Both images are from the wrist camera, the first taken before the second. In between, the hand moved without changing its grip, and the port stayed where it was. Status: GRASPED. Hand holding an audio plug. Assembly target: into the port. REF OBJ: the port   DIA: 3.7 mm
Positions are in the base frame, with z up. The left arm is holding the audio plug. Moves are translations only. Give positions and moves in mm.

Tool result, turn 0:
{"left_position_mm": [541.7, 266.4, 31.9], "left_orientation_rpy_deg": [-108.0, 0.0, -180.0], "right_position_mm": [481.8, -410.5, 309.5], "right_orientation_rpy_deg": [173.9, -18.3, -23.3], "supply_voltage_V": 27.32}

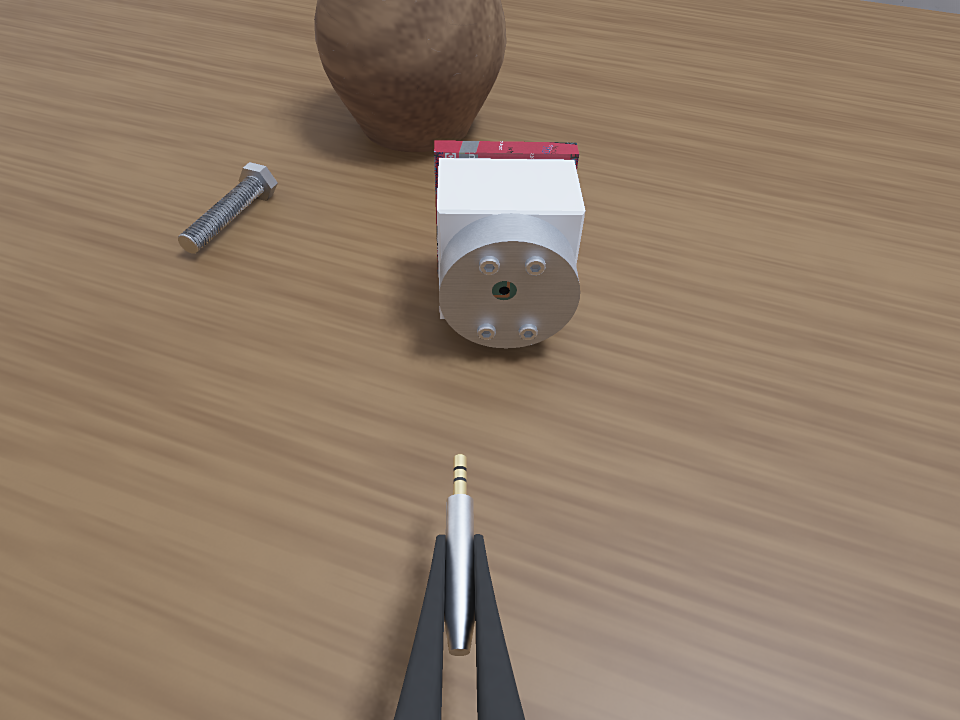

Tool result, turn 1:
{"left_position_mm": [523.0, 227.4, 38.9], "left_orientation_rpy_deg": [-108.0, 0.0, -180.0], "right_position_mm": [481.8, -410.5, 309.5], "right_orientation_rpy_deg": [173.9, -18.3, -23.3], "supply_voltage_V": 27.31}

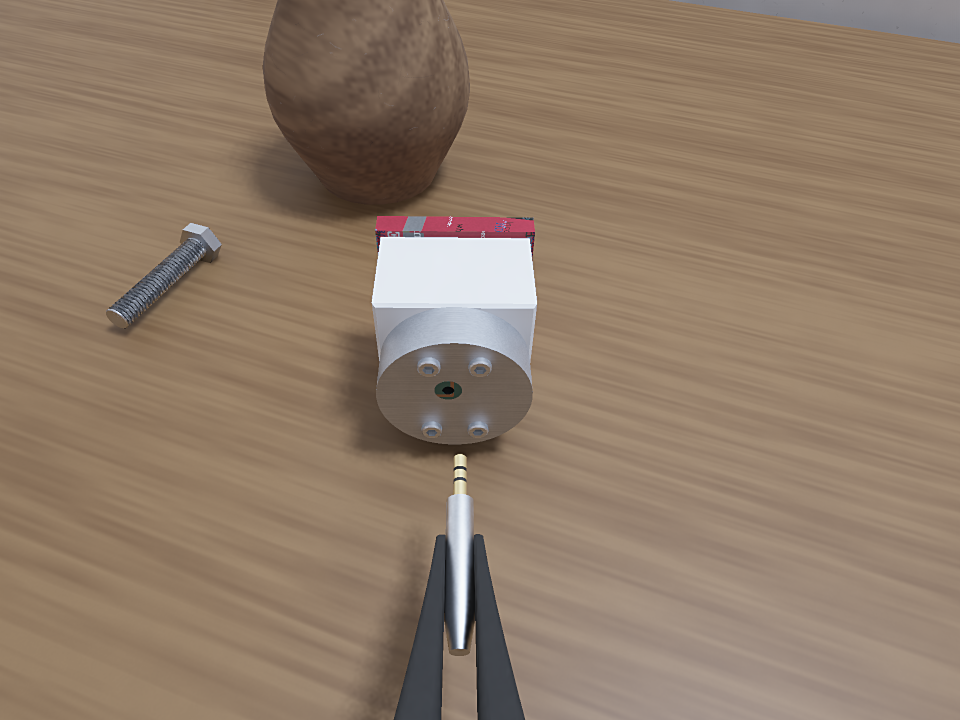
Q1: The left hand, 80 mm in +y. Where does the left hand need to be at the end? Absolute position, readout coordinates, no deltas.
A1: [523.0, 307.4, 38.9]

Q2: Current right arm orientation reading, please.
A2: [173.9, -18.3, -23.3]
